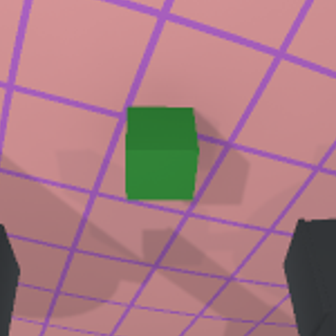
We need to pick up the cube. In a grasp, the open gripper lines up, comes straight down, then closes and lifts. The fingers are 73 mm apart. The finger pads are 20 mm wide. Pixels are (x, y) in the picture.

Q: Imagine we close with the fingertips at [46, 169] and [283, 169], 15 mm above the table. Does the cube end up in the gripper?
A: Yes.
